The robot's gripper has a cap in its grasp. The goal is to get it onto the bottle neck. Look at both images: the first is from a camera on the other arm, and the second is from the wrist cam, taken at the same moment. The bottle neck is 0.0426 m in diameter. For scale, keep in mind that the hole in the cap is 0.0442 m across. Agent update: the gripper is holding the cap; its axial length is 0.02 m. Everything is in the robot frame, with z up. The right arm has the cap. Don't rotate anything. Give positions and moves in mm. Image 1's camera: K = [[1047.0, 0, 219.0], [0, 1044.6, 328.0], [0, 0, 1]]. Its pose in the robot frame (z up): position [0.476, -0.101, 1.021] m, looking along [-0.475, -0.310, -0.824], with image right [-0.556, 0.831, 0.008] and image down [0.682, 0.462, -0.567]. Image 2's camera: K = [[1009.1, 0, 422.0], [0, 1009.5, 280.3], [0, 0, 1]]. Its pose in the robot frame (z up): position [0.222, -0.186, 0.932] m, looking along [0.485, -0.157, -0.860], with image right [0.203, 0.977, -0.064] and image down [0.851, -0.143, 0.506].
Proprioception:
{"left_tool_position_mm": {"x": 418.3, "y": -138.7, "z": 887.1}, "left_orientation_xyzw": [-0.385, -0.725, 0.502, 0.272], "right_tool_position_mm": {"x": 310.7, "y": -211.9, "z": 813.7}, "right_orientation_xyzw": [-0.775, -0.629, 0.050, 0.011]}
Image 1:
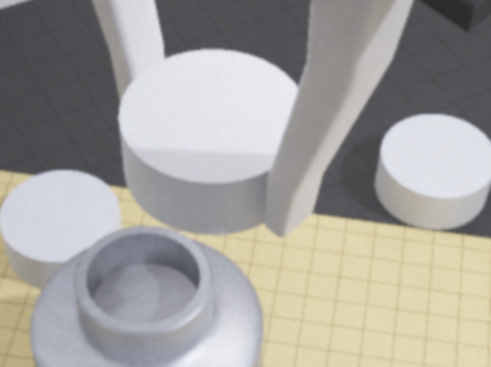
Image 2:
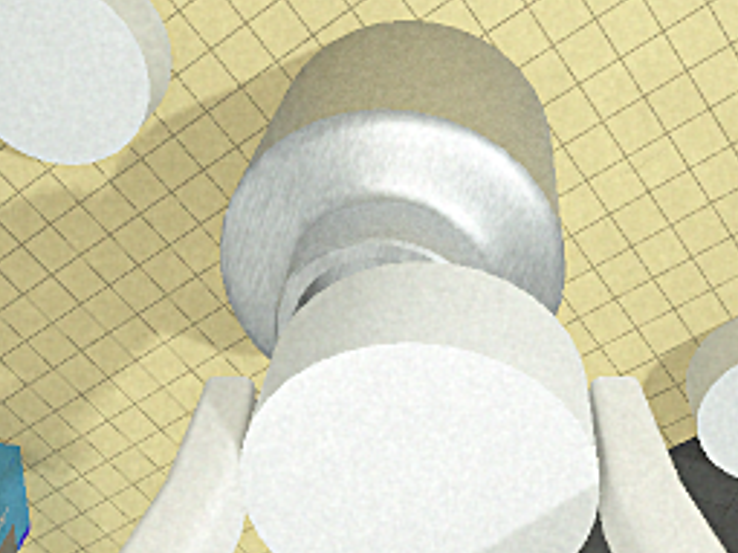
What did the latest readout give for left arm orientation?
[-0.385, -0.725, 0.502, 0.272]
